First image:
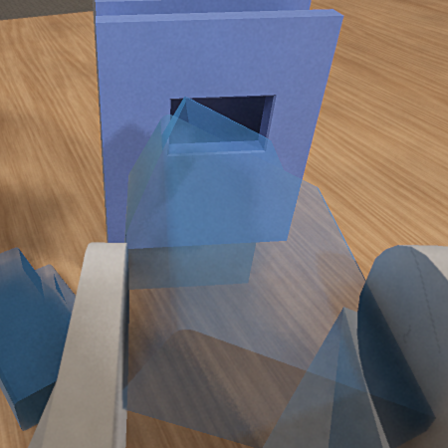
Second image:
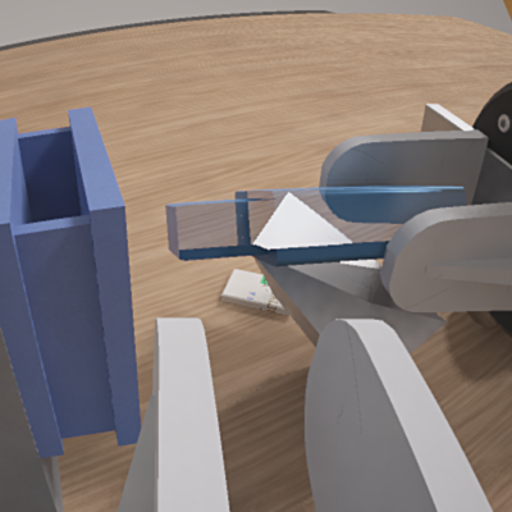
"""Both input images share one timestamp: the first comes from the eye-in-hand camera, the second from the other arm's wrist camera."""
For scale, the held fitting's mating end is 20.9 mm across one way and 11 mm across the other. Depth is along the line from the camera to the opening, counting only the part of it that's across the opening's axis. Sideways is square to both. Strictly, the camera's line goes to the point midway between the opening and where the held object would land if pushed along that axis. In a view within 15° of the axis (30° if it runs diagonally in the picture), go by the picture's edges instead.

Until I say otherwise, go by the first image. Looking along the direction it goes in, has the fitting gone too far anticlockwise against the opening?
No
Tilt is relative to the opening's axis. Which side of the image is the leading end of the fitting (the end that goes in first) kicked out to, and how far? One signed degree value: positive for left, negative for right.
-5°
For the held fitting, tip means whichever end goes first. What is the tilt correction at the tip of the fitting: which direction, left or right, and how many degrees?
Left, 5°
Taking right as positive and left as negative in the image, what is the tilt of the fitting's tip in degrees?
5°
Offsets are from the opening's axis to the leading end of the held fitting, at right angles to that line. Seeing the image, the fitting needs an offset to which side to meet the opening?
The right
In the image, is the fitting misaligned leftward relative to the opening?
Yes
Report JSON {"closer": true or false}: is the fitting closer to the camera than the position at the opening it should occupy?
{"closer": true}
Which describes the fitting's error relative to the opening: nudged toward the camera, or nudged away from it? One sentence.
It's nudged toward the camera.
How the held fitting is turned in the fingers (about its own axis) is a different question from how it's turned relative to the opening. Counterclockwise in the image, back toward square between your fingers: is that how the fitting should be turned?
Yes
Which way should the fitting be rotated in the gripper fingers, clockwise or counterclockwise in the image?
Counterclockwise
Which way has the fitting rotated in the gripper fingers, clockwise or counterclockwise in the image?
Clockwise
